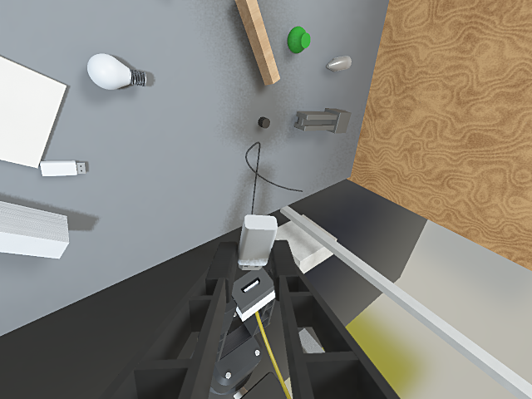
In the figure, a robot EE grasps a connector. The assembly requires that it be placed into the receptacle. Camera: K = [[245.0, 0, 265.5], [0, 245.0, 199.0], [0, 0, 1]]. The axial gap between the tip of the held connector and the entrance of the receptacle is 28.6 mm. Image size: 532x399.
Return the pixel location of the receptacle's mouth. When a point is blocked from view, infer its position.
[251, 285]
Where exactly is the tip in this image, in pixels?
[250, 266]
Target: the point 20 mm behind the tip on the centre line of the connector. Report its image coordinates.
[254, 247]
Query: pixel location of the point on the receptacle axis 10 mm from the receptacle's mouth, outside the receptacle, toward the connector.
[250, 280]
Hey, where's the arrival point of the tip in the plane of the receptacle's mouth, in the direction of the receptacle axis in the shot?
[252, 283]
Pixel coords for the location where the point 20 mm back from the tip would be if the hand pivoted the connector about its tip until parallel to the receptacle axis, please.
[248, 251]
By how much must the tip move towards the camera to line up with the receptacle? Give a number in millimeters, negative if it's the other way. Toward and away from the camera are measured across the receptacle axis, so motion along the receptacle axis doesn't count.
1.4
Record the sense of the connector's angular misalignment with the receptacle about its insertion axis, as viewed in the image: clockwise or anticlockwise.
clockwise
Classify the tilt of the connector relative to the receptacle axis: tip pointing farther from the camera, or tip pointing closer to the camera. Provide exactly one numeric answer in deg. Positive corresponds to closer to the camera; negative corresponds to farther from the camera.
7.3
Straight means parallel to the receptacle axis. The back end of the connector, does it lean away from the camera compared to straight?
Yes
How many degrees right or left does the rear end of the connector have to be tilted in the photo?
11.1° left.
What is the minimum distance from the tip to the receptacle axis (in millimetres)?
1.6
